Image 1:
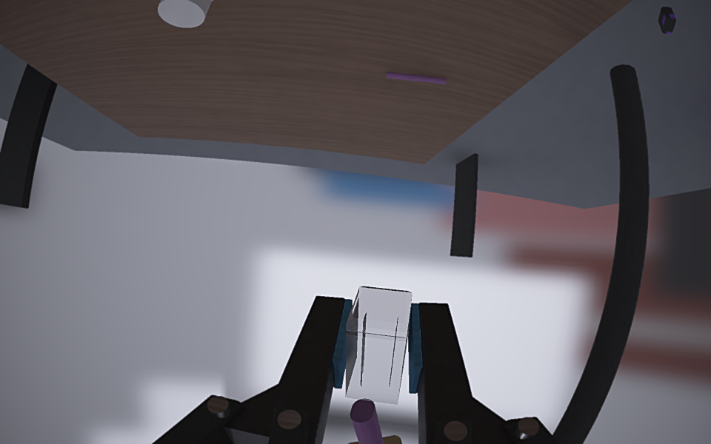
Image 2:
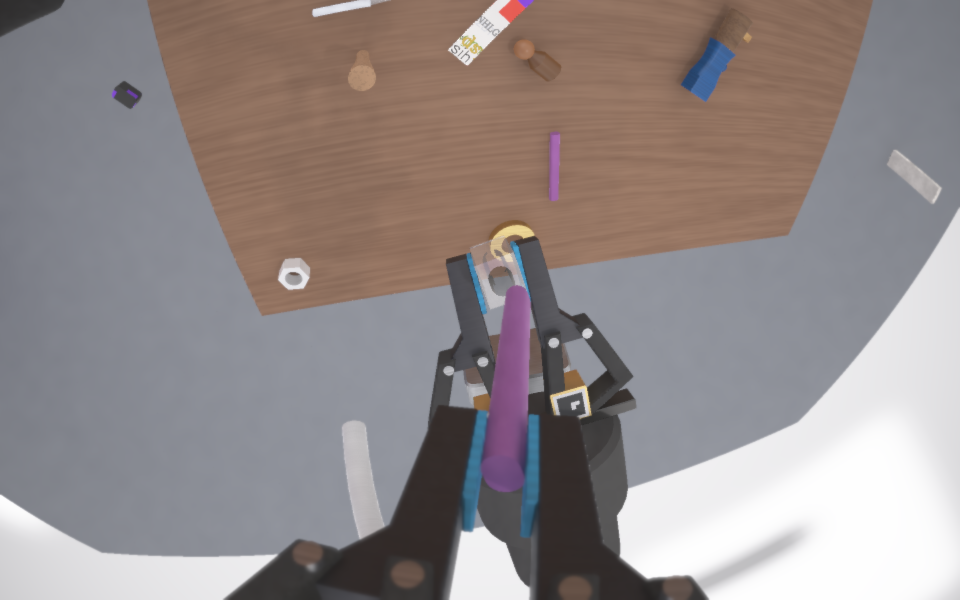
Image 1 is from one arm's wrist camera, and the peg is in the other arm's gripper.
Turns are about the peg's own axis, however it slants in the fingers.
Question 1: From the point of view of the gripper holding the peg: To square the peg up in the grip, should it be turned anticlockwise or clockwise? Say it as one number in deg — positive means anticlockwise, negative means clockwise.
-22
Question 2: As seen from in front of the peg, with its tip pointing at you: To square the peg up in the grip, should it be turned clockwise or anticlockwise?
Anticlockwise
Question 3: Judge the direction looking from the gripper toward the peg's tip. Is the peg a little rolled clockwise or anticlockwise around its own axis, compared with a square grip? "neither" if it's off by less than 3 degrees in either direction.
Anticlockwise
